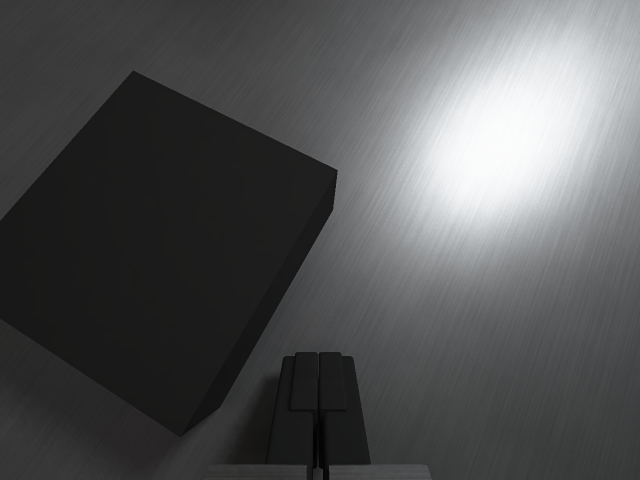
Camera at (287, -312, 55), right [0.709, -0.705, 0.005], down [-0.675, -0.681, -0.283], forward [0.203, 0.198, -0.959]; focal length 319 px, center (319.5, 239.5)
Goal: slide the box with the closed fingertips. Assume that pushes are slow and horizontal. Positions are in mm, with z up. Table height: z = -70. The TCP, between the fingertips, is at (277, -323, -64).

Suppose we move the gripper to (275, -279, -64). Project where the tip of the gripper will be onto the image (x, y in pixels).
(232, 292)

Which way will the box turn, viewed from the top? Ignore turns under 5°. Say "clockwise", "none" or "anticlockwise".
none
